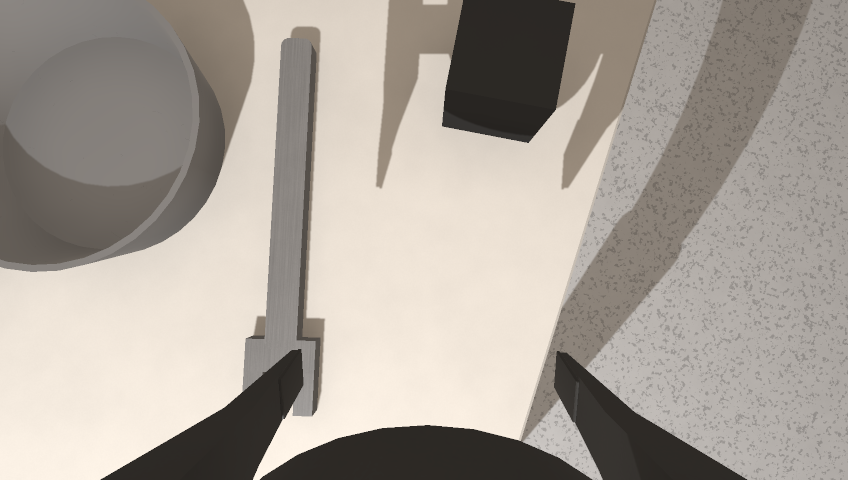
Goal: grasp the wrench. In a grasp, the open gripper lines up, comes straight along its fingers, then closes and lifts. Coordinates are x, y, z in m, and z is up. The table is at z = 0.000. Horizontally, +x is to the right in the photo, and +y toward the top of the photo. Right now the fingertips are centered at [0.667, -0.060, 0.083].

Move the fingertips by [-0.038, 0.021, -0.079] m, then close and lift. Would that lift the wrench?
No
